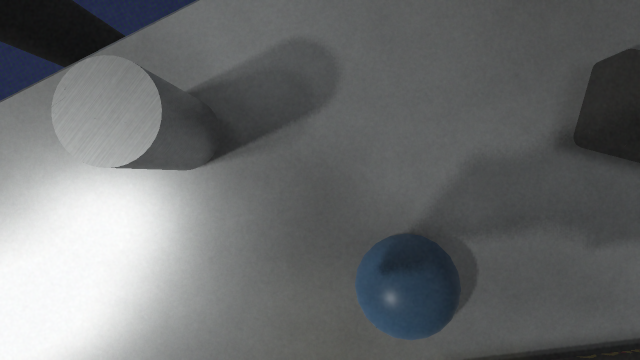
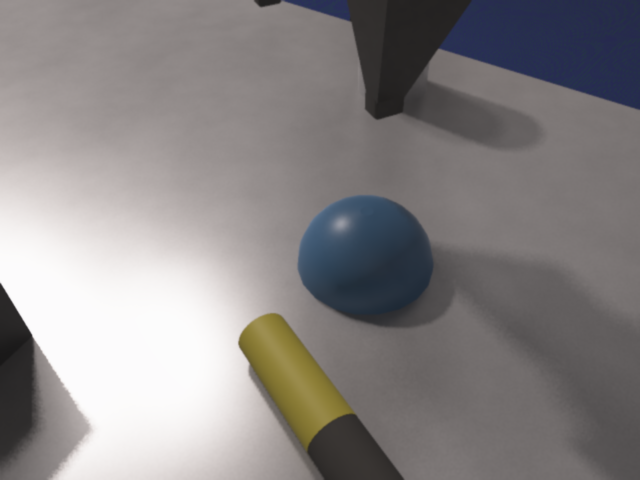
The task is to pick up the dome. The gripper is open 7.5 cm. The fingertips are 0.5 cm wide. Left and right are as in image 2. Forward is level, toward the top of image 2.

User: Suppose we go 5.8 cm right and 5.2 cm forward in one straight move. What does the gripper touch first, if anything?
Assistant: Nothing
